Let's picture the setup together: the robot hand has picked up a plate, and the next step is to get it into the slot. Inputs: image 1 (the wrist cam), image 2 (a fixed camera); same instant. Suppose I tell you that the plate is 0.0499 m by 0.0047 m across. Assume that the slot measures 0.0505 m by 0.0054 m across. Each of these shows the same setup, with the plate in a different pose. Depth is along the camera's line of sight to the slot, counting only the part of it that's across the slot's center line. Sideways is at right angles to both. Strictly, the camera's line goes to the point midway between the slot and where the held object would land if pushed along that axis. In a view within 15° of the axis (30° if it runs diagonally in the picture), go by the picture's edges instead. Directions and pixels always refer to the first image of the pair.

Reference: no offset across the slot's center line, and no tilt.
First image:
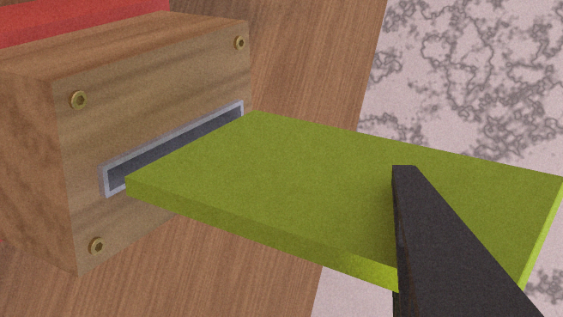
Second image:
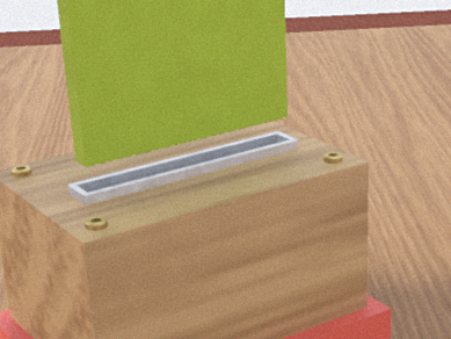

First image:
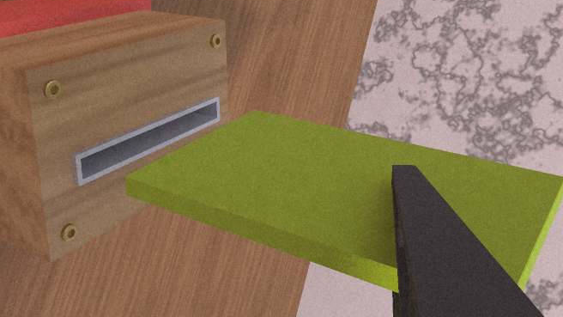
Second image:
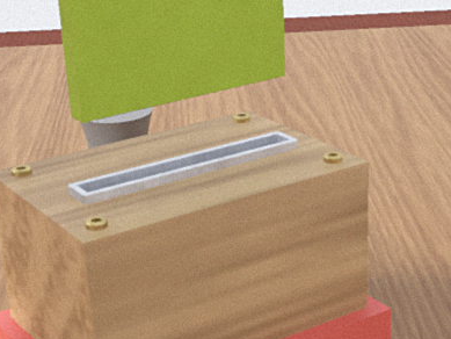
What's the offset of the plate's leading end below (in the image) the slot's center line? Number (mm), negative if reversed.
0.0
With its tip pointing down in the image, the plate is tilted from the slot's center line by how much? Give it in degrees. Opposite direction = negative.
0
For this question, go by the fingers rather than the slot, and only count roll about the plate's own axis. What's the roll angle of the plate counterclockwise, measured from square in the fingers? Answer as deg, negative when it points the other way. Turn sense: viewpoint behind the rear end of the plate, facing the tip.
0
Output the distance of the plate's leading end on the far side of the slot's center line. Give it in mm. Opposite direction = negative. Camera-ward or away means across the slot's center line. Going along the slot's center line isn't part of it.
0.0
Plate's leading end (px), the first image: (197, 146)
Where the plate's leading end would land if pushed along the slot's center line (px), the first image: (157, 135)

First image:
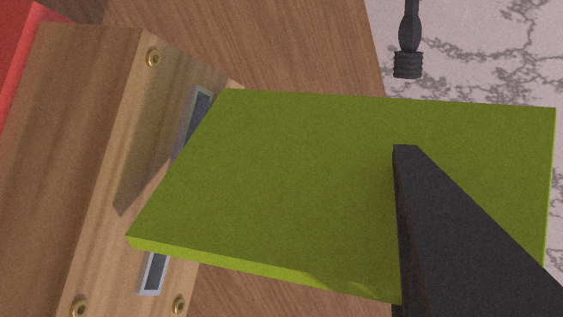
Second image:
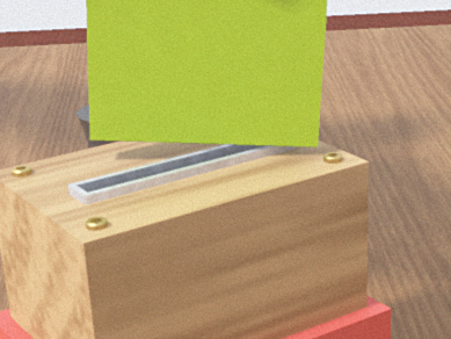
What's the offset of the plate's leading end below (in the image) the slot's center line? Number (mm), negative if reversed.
-7.1
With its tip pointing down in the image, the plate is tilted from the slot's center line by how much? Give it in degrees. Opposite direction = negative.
4
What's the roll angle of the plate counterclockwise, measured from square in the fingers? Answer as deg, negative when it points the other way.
24
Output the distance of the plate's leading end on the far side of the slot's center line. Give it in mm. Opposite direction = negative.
-4.0
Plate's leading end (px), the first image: (182, 159)
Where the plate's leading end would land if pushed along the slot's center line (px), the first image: (176, 158)

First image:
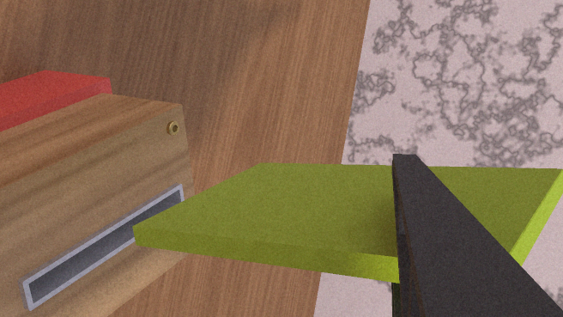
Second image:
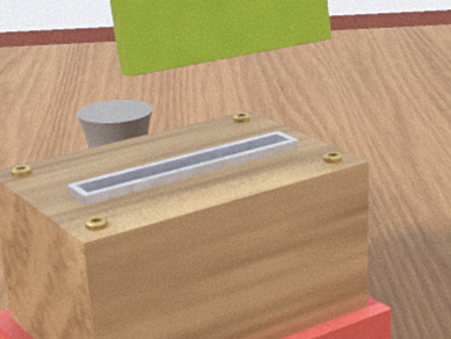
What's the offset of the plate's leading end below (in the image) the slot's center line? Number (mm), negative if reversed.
-16.5
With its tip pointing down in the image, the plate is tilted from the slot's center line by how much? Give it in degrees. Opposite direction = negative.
7
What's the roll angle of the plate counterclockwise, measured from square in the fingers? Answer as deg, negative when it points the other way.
-5
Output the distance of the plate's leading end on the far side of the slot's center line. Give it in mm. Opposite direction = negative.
8.3
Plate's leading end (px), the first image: (205, 198)
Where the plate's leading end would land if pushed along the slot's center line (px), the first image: (156, 186)

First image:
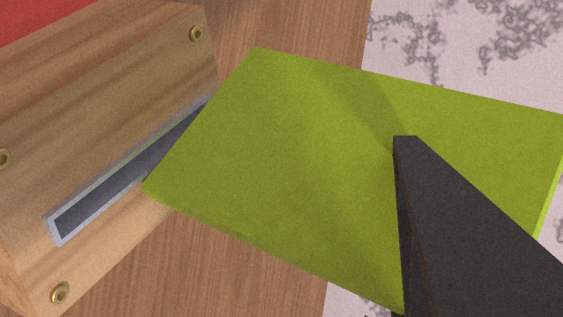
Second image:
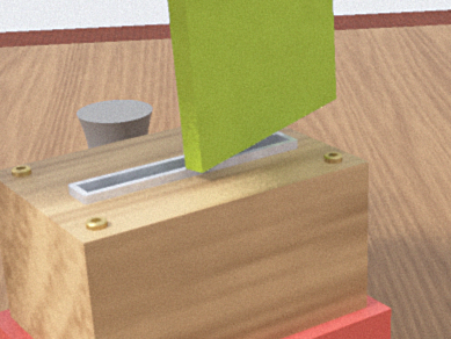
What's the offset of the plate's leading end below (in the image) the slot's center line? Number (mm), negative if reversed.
-15.0
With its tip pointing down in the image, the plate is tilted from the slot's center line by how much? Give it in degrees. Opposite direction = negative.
-3
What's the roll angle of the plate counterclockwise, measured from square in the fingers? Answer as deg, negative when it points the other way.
31
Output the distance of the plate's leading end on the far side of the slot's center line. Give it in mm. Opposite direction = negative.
14.7
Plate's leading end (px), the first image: (204, 116)
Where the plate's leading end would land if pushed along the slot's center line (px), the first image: (199, 115)

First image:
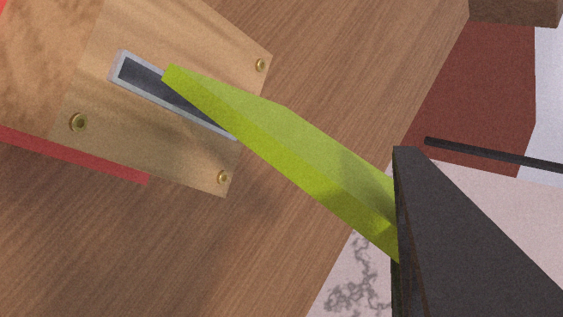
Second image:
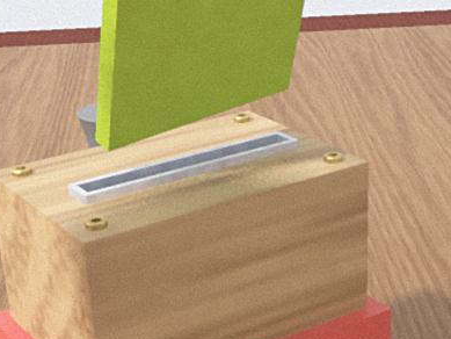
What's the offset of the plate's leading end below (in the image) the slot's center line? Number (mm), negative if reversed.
-4.1
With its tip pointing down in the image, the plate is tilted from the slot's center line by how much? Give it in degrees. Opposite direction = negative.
-18
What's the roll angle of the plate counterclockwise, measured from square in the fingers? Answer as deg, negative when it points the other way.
-30
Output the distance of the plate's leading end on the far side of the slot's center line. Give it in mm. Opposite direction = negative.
7.0
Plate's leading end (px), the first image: (229, 94)
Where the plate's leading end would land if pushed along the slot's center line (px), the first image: (207, 89)
